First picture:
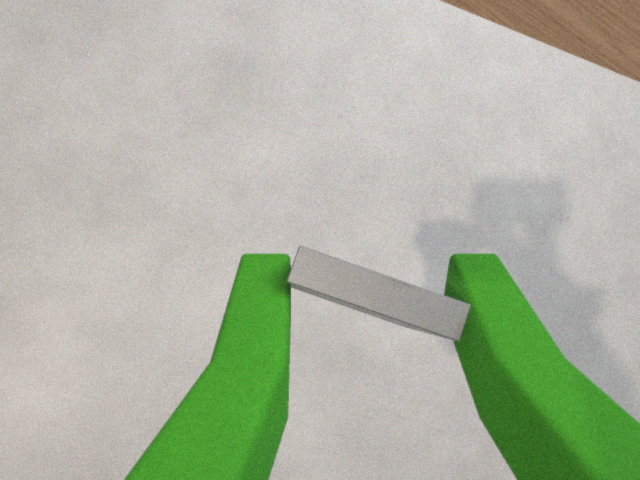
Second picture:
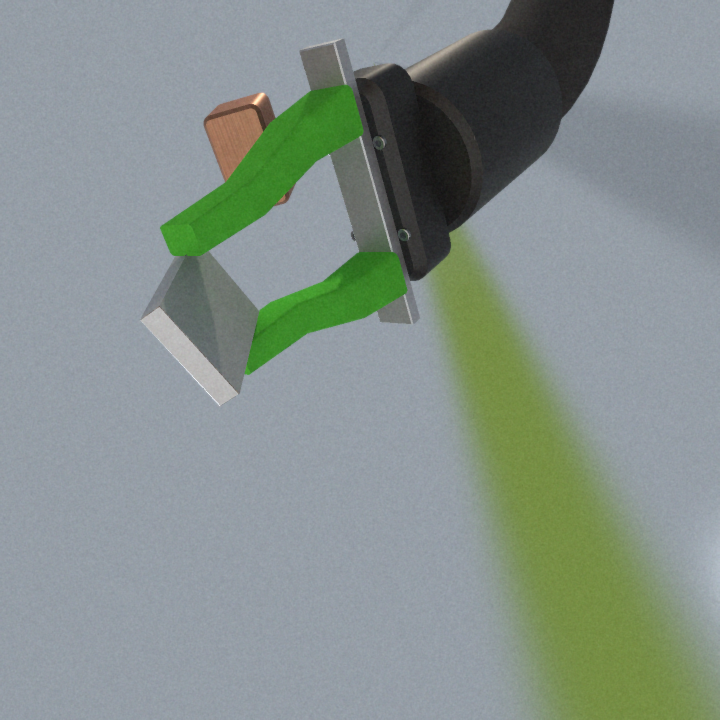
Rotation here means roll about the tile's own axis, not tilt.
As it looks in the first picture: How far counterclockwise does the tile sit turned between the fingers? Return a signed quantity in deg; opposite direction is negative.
-19

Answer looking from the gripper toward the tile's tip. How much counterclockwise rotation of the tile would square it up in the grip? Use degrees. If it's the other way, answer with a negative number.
19
